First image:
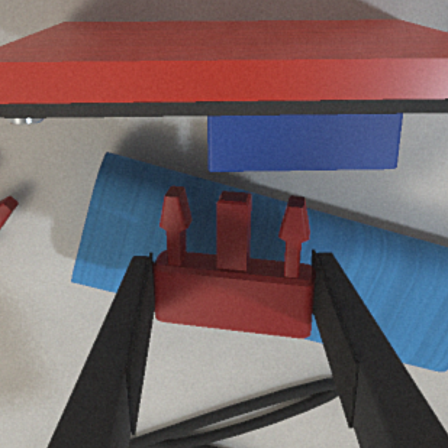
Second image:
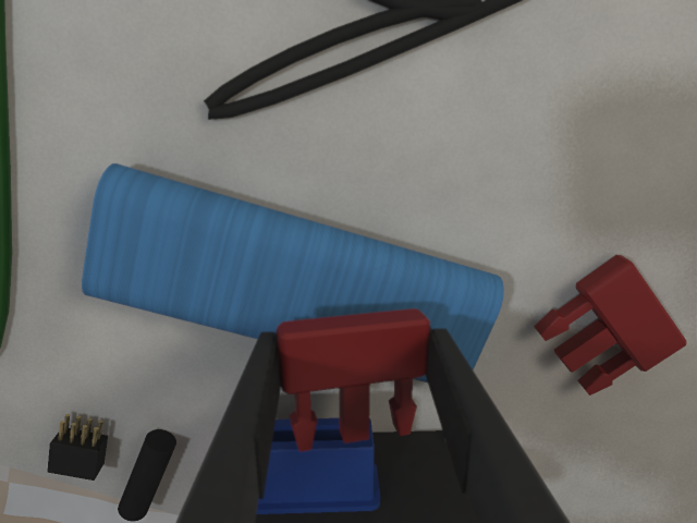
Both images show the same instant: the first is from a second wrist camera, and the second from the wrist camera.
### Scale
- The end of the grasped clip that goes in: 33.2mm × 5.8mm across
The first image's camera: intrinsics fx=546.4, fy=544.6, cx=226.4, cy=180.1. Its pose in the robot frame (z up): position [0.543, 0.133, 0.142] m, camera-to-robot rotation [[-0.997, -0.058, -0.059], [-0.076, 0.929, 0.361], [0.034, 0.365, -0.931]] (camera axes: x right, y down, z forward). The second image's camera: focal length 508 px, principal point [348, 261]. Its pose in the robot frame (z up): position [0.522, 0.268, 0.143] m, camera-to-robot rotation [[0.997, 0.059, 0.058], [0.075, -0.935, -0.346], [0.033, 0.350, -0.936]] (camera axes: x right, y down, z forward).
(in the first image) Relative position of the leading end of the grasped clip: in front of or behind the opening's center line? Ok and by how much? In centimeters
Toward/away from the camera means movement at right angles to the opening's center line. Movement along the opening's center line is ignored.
0.95 cm in front
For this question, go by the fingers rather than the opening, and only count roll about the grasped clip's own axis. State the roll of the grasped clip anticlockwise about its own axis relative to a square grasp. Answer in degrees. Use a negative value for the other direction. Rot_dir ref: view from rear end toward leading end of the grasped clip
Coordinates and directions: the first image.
12
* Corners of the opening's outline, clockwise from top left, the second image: [240, 427], [359, 424], [360, 439], [236, 442]
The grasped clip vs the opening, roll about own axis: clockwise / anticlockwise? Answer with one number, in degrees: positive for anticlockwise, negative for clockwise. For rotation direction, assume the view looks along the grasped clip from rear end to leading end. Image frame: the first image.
12
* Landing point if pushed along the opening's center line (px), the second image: [353, 451]
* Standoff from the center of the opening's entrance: 0.51 cm
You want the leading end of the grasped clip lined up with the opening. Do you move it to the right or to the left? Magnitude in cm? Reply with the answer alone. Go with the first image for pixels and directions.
1.39 cm right
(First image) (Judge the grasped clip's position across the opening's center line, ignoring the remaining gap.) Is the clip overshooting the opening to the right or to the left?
left
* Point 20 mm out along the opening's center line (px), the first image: [295, 239]
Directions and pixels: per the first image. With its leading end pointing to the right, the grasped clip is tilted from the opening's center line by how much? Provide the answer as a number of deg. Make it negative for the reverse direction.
1
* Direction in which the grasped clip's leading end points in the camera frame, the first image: [0.01, -0.92, -0.40]
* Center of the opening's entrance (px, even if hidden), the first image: [298, 160]
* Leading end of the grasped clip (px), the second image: [353, 435]
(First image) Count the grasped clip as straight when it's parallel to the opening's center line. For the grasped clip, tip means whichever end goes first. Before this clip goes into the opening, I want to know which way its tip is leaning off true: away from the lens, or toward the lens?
Toward the lens
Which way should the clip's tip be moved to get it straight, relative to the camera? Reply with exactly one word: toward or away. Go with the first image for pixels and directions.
away
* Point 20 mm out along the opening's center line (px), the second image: [296, 372]
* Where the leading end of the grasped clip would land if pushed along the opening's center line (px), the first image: [234, 174]
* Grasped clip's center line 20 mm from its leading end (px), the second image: [354, 368]
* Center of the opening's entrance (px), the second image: [299, 433]
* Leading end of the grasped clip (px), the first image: [234, 196]
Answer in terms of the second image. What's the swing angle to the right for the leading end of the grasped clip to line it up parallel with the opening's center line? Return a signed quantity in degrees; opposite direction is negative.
1
